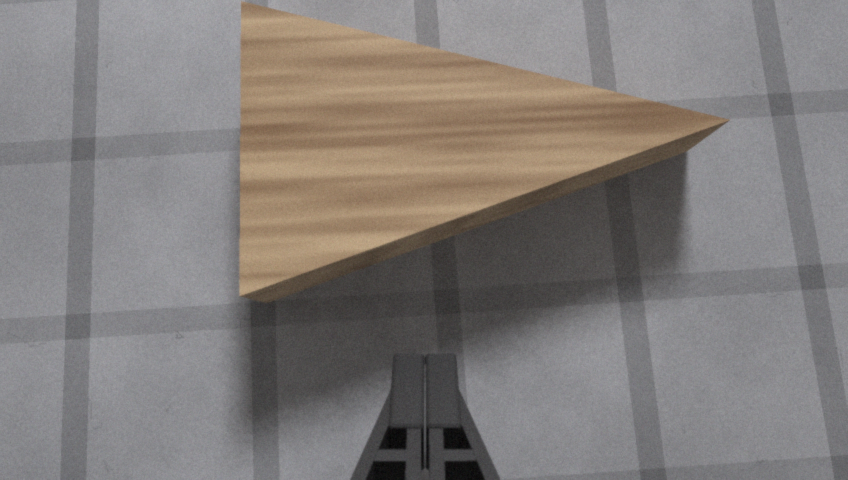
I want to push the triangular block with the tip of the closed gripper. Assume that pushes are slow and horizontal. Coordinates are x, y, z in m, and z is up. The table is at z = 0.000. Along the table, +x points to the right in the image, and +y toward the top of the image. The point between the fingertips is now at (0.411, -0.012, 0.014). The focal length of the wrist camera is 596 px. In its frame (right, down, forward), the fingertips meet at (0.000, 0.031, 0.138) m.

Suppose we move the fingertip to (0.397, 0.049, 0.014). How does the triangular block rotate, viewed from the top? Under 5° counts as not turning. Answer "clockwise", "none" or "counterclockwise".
clockwise
